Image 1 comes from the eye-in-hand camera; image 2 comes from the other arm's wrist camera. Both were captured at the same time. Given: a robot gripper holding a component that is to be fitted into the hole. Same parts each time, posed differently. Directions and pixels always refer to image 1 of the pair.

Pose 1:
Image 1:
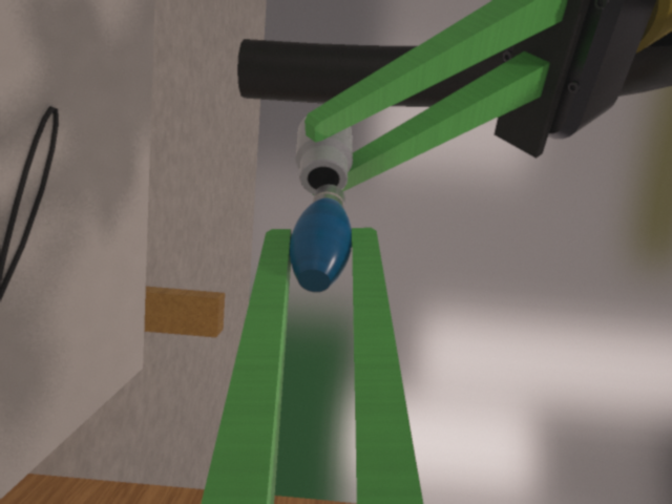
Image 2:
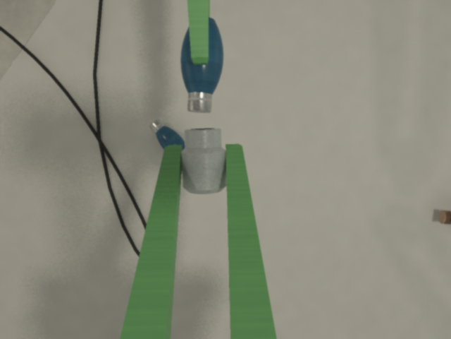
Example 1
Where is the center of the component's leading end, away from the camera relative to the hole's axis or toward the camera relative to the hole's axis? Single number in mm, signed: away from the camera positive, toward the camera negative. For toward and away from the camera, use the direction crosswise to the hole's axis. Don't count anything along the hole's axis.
+0.9
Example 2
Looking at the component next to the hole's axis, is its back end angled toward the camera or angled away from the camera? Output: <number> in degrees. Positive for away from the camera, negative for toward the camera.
-5
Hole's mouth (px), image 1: (323, 179)
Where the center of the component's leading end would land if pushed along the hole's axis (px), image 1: (330, 181)
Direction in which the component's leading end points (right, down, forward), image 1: [0.11, -0.68, 0.72]

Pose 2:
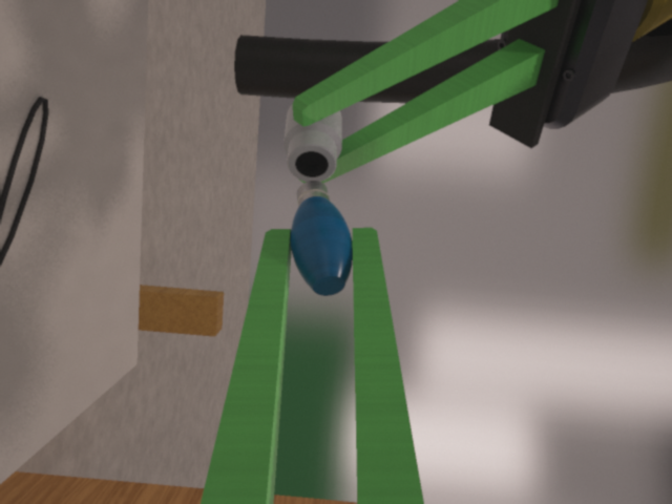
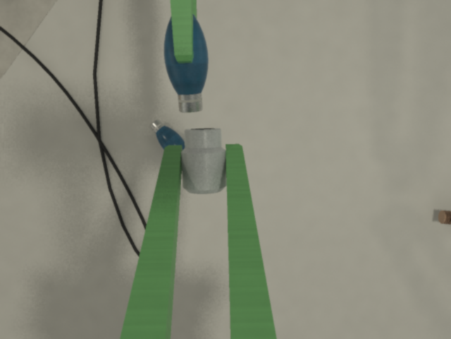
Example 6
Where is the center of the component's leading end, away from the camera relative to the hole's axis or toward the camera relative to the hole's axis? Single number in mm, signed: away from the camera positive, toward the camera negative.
+4.1
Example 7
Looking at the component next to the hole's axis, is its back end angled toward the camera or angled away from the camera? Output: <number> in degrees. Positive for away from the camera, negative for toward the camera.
+1
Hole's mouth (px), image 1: (311, 164)
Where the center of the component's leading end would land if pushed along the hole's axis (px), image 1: (313, 175)
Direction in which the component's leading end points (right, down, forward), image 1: [-0.15, -0.76, 0.63]

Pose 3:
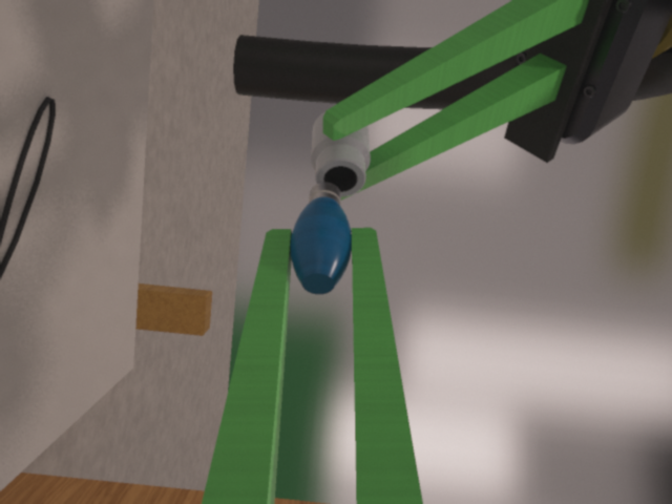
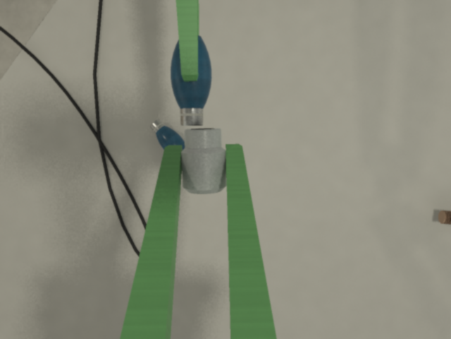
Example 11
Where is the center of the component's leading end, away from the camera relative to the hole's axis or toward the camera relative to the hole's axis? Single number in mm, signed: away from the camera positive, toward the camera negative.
+4.4
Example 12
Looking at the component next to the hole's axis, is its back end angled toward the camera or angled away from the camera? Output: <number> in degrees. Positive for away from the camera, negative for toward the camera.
-1
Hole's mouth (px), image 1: (340, 179)
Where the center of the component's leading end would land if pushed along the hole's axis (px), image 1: (325, 190)
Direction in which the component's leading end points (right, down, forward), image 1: [0.04, -0.73, 0.68]

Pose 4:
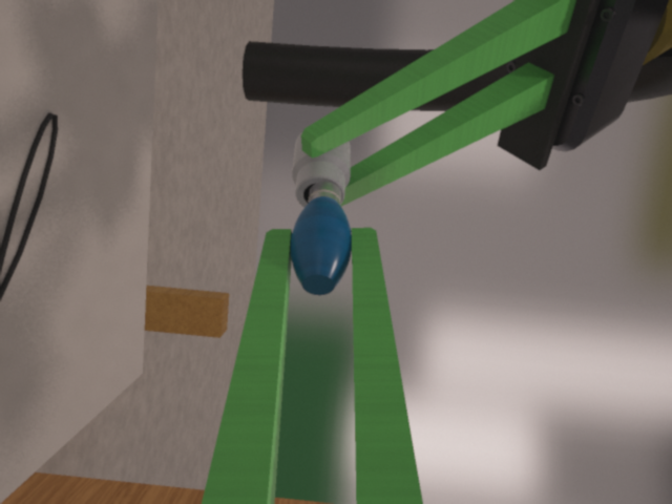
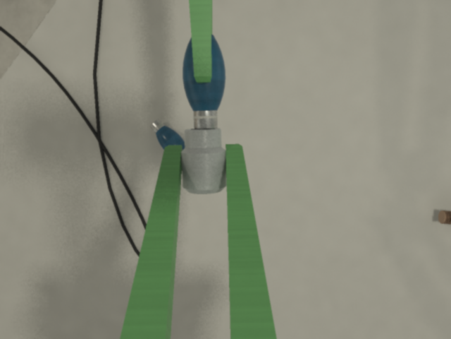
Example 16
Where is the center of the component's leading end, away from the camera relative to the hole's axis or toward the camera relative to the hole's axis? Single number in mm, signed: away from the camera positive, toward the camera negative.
-1.4
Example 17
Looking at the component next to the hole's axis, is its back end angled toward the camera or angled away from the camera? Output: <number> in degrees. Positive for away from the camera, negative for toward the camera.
0
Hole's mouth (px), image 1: (319, 195)
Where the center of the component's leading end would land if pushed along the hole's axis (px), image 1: (325, 192)
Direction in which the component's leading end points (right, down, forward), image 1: [0.04, -0.74, 0.67]

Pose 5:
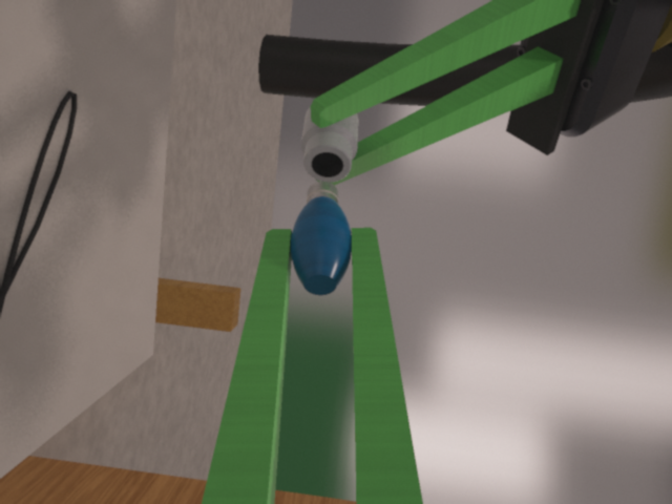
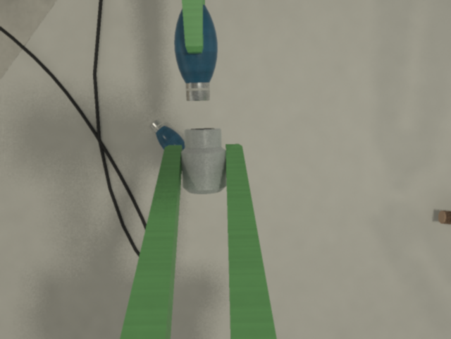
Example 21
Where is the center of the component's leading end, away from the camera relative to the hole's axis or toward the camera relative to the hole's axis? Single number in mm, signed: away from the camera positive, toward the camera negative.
+1.4
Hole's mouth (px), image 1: (327, 165)
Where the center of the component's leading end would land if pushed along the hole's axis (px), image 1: (325, 168)
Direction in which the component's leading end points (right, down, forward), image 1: [0.01, -0.74, 0.67]

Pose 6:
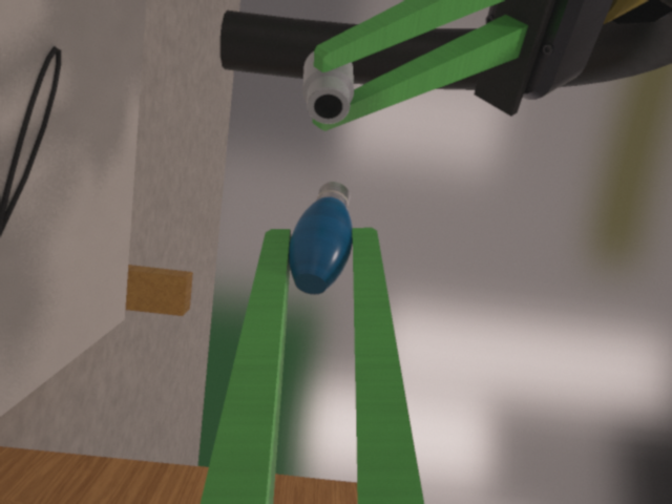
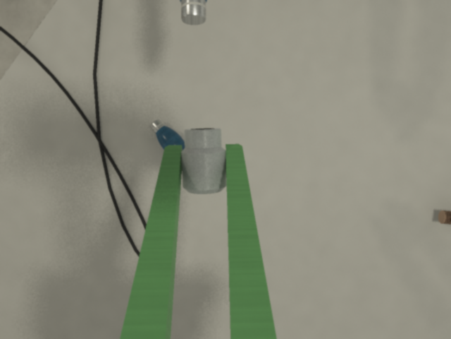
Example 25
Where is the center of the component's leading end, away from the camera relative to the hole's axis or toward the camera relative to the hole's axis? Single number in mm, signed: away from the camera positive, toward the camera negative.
+1.8
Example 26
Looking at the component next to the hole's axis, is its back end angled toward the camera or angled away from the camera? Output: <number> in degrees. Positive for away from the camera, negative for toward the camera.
-1
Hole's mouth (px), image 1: (328, 106)
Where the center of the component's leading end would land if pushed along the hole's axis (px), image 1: (334, 111)
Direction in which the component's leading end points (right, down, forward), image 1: [0.18, -0.73, 0.66]
